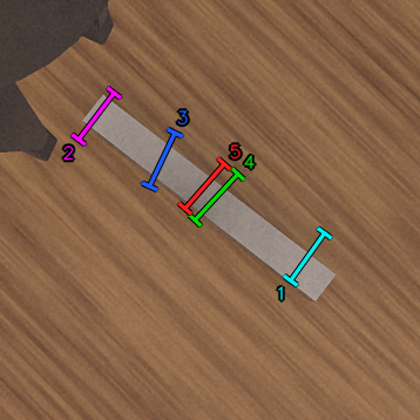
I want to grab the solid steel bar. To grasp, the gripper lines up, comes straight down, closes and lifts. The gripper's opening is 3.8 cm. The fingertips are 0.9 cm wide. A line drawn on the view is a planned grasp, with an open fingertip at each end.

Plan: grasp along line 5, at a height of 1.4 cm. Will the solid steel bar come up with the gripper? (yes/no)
yes
